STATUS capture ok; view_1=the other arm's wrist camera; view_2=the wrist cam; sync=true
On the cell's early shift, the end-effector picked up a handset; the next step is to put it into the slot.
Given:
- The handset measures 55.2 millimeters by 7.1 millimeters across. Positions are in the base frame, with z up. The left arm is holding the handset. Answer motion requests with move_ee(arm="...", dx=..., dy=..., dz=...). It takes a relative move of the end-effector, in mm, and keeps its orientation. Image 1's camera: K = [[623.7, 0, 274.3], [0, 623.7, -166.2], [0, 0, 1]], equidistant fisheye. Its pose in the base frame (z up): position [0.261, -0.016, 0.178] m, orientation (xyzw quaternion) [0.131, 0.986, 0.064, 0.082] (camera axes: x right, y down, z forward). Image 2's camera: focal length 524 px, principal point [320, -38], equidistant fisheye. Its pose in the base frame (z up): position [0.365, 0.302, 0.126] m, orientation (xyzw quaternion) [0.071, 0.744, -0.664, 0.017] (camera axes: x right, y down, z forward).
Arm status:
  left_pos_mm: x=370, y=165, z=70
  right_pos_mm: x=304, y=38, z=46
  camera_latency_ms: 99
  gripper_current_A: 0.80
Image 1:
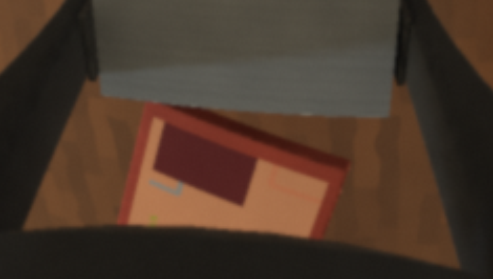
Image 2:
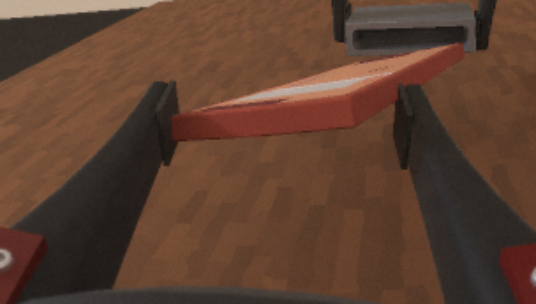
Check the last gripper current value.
0.80 A

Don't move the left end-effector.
move_ee(arm="left", dx=0, dy=0, dz=0)

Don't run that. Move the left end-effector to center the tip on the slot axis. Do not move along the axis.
move_ee(arm="left", dx=-1, dy=0, dz=7)
